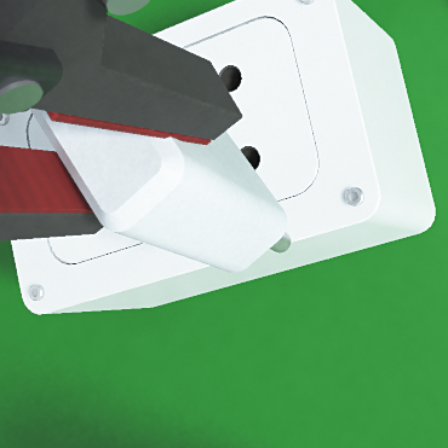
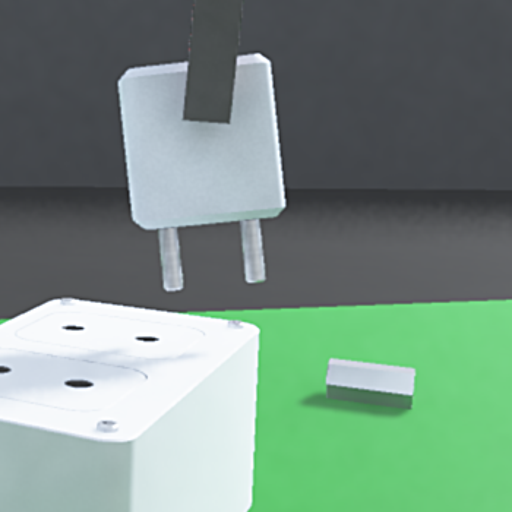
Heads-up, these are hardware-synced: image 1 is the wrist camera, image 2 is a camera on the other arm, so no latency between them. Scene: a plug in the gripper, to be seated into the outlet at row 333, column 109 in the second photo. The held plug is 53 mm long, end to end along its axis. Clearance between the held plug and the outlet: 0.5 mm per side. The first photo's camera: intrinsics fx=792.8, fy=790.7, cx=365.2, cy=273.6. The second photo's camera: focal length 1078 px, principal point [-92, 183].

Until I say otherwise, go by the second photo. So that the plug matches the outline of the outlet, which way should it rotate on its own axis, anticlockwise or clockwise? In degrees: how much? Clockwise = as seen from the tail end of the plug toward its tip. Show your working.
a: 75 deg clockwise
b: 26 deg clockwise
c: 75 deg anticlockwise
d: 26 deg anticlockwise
Across its tip, its midline runs from [164, 290] to [265, 280]
Matched to the outlet, that would run from [167, 287] to [264, 283]
So it's rolled about 26° anticlockwise
Answer: b
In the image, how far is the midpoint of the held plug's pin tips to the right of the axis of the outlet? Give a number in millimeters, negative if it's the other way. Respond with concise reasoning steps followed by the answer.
Tip at [214, 285], outlet at [109, 333]
Gap along the axis ≈ 13.6 mm
Pushed straight in, it lands at [212, 341]
Its miss has a component of 103.4 px to the right
Scale that way ≈ 4.27 px/mm
Offset = 103.4 / 4.27 = 24.2 mm
Answer: 24.2
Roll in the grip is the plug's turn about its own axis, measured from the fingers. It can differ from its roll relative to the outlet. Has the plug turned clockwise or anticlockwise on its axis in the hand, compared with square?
Anticlockwise
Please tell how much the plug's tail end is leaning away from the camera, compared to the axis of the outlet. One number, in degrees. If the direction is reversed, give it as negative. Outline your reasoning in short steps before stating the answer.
If it were straight, the plug would be seen about 78° from end-on
It's seen about 83° from end-on
Its tail end leans 83 - 78 = 5° further from the camera, so its tip points nearer to the camera
Answer: 5
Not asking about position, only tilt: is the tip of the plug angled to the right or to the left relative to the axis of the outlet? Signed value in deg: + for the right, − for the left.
8
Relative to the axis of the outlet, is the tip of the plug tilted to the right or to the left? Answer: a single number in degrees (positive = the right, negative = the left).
8
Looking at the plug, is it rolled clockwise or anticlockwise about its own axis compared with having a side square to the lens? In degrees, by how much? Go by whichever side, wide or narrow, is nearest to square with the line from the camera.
Anticlockwise, 9 deg
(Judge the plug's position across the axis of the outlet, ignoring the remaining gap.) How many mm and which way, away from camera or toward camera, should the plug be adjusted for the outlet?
1.6 mm away from the camera.
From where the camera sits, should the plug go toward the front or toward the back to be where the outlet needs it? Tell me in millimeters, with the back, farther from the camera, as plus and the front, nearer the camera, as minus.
+1.6 mm
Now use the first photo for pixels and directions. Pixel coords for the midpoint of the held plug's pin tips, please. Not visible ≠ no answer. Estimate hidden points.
[257, 207]
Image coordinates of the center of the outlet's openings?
[238, 119]
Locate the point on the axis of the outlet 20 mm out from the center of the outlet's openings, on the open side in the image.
[189, 100]
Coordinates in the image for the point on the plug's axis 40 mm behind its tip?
[140, 144]
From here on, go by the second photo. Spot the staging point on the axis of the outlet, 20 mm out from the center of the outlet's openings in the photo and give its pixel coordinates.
[111, 252]
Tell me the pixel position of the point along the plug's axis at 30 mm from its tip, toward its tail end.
[201, 159]
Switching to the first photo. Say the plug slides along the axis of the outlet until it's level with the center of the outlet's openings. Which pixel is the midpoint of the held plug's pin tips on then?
[286, 212]
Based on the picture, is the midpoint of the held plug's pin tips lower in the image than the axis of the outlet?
Yes
